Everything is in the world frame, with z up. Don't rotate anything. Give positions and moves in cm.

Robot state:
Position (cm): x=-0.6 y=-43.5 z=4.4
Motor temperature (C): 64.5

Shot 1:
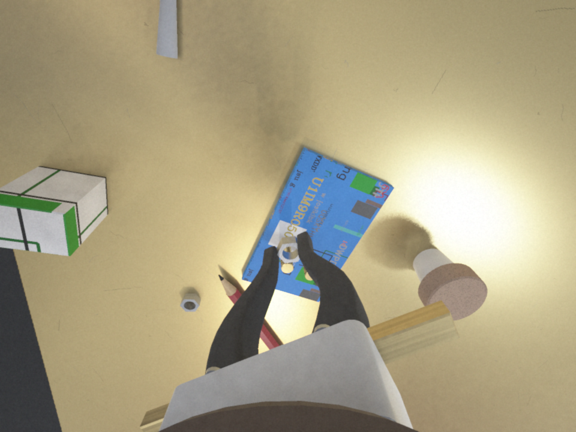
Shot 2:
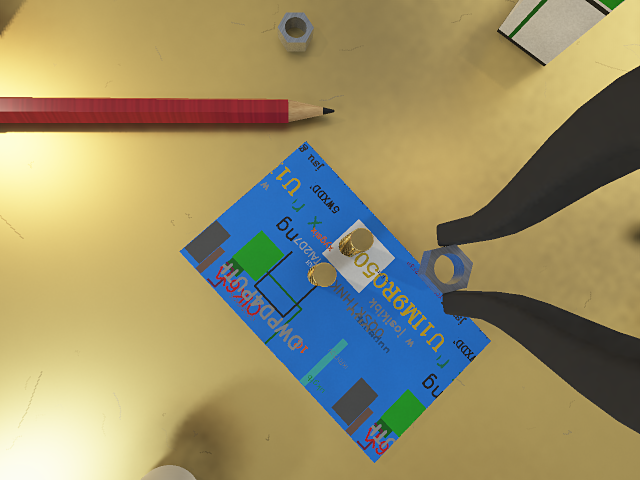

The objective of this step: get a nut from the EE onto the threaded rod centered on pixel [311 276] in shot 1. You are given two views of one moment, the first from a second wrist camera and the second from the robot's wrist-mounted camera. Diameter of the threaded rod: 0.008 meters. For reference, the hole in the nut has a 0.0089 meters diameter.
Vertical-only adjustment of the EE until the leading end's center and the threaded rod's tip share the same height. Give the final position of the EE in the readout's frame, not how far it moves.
x=-0.6 y=-43.5 z=3.4
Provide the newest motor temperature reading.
64.5 C
